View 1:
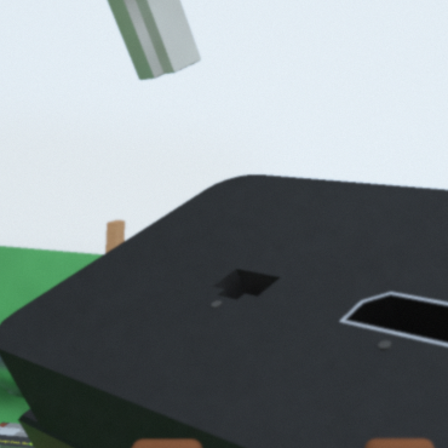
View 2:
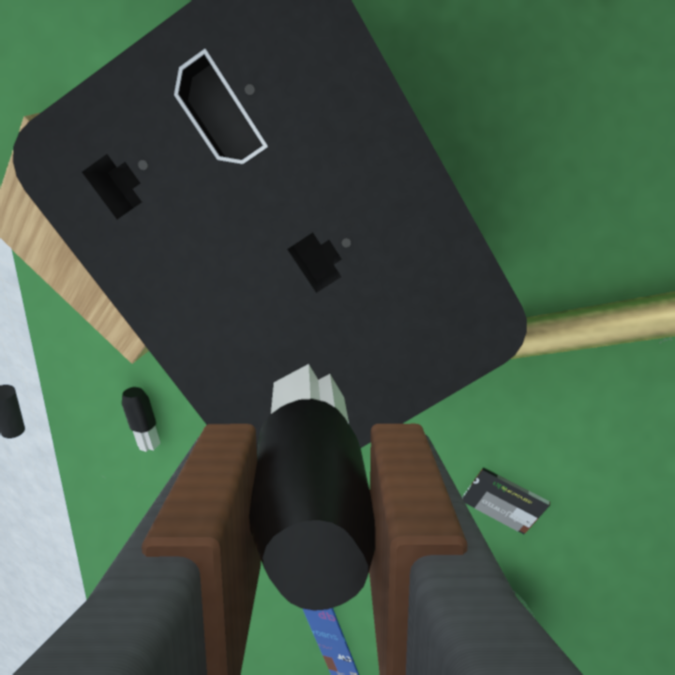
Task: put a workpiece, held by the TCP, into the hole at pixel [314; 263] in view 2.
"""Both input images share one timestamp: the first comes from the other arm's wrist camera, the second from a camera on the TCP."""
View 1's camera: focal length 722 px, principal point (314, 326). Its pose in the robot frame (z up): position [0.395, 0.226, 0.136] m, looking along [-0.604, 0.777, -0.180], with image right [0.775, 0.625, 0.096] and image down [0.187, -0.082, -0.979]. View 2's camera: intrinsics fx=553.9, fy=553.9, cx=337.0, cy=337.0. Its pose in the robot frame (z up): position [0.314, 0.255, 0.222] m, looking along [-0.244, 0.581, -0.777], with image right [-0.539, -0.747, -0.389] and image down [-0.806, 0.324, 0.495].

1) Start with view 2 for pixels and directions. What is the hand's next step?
Swing the workpiece's back end 3° to the left and 3° toward the top of the picture, pivoting on its leading end. Roll it 4° anticlockwise, as seen from its back end. Shift the workpiece 0.7 mm to the right and 17.8 mm toward the top of the picture. Then guide it straight in.
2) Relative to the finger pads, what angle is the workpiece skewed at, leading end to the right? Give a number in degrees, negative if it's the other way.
-3
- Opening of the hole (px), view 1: (246, 281)
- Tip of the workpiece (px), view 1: (169, 69)
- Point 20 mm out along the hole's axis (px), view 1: (215, 186)
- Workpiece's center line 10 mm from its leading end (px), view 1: (148, 13)
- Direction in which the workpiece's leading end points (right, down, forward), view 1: [0.28, 0.82, 0.50]
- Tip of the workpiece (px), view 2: (308, 400)
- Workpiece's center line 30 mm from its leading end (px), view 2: (313, 510)
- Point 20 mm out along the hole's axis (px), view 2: (313, 278)
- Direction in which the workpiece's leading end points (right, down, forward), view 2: [-0.07, -0.33, 0.94]
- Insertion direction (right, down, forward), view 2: [-0.03, -0.27, 0.96]
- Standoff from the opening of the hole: 37.7 mm
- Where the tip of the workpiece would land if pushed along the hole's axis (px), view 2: (312, 338)
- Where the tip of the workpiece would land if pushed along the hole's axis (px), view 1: (228, 247)
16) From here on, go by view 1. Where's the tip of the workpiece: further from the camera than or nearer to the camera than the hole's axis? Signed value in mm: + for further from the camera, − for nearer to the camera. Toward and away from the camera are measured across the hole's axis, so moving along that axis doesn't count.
+17.8
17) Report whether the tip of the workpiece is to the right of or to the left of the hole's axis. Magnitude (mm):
Left, 1.3 mm
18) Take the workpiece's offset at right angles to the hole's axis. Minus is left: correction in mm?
1.3 mm
